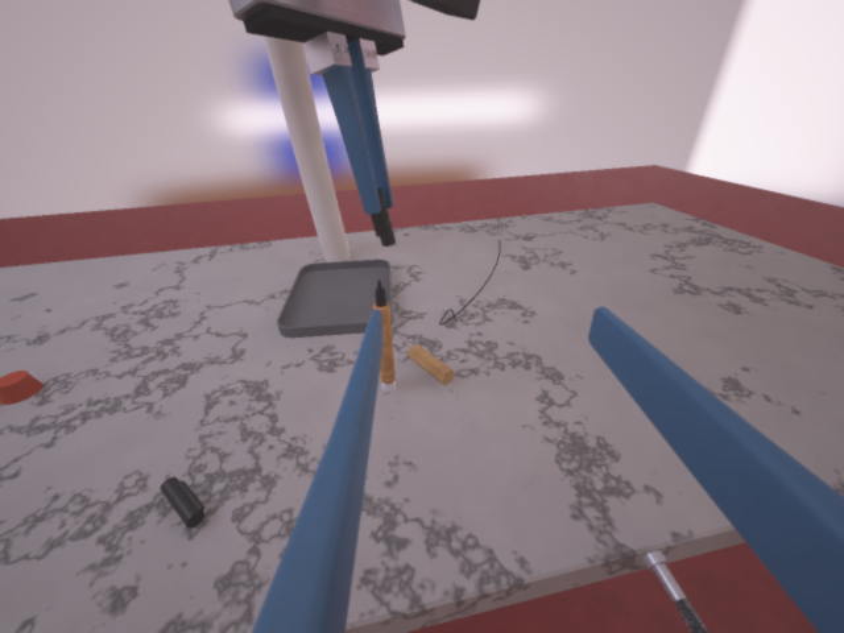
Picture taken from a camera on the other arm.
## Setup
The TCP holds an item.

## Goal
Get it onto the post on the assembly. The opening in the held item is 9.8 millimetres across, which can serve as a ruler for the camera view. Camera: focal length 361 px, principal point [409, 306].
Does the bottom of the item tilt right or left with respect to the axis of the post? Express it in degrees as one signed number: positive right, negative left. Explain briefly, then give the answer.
Bottom at [389, 243]
20 mm back along its center line: [382, 220]
If it were straight, that would be at [387, 219]
The difference has a component of 4.7 px left
At about 1.29 px/mm, that's 4.7 / 1.29 = 3.6 mm
Its rear end leans asin(3.6 / 20) = 10° that way, so its bottom points right
=> +10
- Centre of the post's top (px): [379, 280]
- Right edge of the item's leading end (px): [396, 241]
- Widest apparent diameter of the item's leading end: 14 px
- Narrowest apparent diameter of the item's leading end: 6 px
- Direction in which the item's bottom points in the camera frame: [0.21, 0.80, 0.56]
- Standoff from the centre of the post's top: 27.6 mm
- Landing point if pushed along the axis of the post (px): [391, 274]
